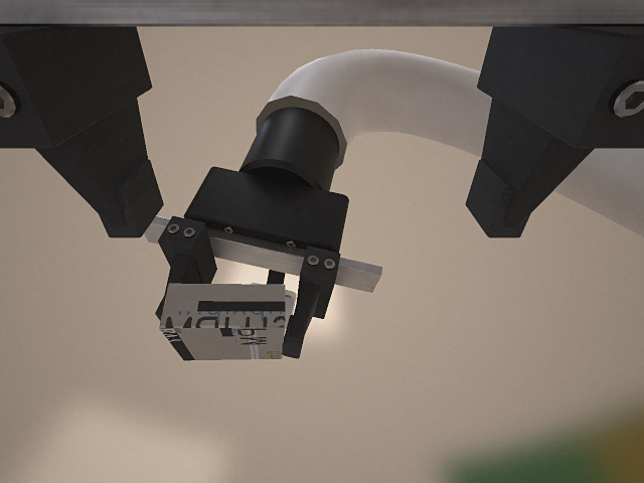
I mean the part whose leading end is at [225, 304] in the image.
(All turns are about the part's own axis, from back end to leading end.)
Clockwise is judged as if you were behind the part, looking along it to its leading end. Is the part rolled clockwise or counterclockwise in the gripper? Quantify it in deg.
14° clockwise
